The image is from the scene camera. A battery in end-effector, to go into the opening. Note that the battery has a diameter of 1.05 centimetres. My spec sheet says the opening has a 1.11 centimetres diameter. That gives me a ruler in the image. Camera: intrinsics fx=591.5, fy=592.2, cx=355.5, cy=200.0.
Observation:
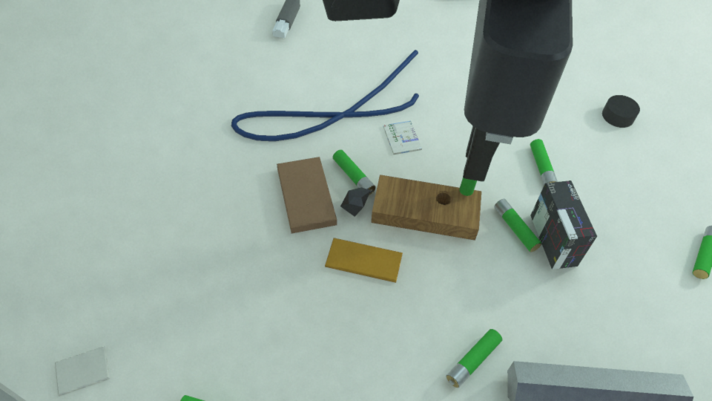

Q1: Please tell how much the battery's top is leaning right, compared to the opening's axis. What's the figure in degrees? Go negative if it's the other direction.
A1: 1
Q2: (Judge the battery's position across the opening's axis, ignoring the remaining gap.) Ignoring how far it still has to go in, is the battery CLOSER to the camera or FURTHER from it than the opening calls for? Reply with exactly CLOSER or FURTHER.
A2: FURTHER
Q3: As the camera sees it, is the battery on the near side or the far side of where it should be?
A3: the far side
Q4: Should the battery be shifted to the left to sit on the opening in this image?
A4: Yes
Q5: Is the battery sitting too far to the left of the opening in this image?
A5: No
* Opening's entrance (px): [443, 197]
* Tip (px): [466, 190]
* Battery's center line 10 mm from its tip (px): [469, 181]
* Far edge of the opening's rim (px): [445, 192]
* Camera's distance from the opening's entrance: 44.0 cm
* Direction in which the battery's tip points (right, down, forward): [-0.06, 0.62, 0.78]
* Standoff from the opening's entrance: 2.9 mm
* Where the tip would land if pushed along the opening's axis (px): [465, 193]
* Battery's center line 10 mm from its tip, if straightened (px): [468, 182]
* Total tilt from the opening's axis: 2 degrees
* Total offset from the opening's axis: 17.3 mm
